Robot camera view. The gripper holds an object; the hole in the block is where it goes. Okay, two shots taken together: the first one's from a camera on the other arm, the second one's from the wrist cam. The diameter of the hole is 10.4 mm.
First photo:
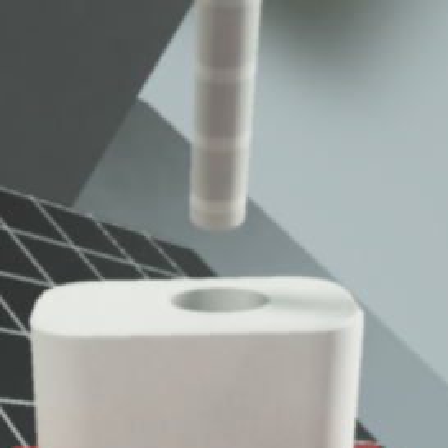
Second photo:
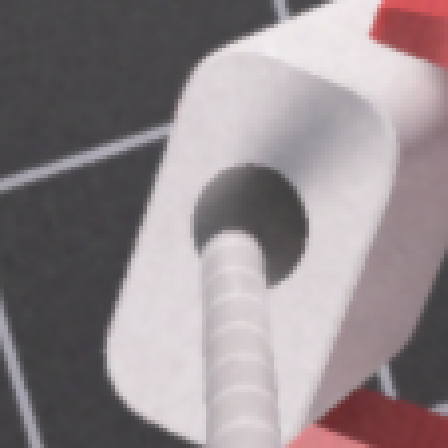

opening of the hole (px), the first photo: (219, 299)
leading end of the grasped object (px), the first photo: (216, 215)
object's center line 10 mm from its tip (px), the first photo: (222, 119)
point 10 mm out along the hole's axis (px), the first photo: (221, 200)
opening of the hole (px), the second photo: (249, 228)
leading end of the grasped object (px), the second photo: (231, 263)
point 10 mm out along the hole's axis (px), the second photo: (209, 252)
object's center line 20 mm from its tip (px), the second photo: (237, 351)
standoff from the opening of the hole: 8.8 mm
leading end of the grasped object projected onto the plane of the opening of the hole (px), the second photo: (266, 242)
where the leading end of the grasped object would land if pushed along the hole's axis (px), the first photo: (215, 304)

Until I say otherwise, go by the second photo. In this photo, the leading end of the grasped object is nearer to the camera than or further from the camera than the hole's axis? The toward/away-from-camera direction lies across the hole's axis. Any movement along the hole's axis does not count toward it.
nearer

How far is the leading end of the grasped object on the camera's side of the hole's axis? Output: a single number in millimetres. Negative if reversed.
0.7

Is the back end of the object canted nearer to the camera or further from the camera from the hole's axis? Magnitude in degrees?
15 degrees nearer

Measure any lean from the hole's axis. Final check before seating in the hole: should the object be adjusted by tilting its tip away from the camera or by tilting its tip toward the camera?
It should be adjusted by tilting its tip 15° toward the camera.

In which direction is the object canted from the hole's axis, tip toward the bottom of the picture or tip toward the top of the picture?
up

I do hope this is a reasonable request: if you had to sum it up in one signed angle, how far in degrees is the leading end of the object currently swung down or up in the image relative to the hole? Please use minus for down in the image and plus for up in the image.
+16°

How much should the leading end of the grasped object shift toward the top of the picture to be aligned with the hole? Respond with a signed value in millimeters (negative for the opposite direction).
1.6
